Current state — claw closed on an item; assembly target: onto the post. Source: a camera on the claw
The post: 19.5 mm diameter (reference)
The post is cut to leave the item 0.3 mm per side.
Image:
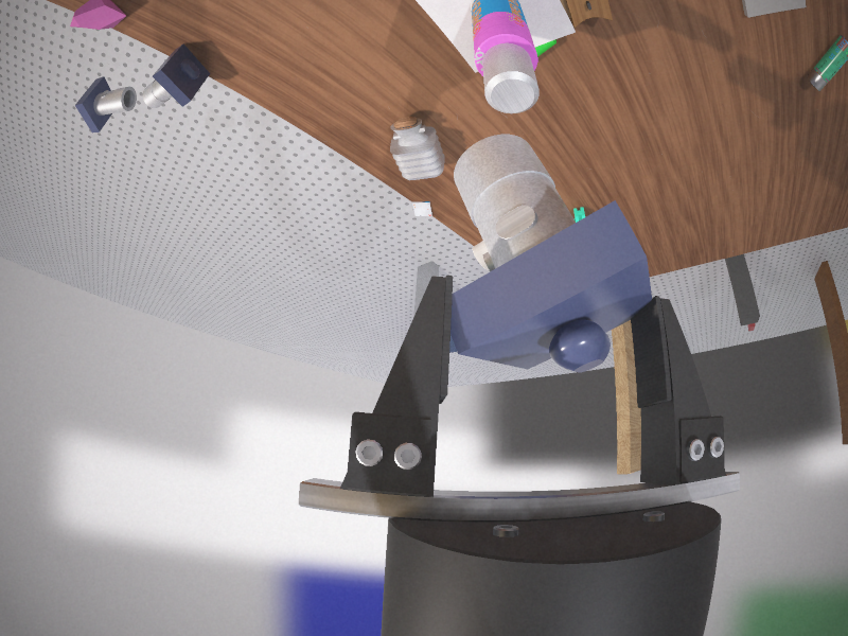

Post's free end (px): [512, 96]
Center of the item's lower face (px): [493, 166]
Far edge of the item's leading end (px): [497, 193]
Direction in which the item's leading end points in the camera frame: [-0.26, -0.88, 0.40]
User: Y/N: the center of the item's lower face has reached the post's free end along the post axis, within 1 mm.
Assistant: No
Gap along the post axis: 24 mm
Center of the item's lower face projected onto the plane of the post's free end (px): [490, 123]
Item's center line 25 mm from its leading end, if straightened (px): [496, 226]
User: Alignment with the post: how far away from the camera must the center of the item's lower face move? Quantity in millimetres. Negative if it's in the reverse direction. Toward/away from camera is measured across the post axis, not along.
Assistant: -12
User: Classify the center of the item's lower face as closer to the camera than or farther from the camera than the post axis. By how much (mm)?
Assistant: 12 mm farther
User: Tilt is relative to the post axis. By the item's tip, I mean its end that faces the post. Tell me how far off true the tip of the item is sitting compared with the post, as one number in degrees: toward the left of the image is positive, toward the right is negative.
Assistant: 19.2°
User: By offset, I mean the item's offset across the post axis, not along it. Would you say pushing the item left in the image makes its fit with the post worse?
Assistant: Yes
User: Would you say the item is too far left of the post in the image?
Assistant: Yes
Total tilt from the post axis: 19.2°
